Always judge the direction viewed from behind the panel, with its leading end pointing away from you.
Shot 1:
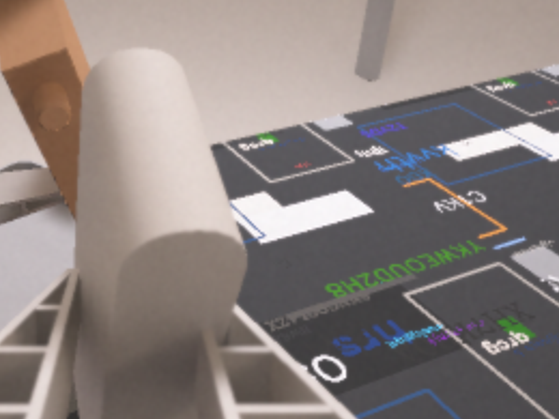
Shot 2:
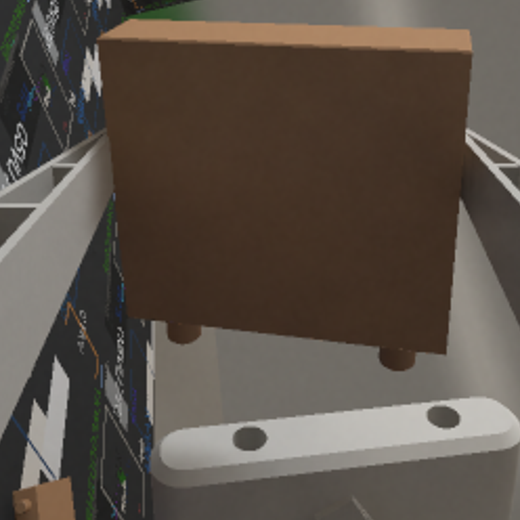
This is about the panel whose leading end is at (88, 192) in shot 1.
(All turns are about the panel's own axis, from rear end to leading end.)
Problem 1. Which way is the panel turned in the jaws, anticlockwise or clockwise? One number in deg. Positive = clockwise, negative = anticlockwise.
11
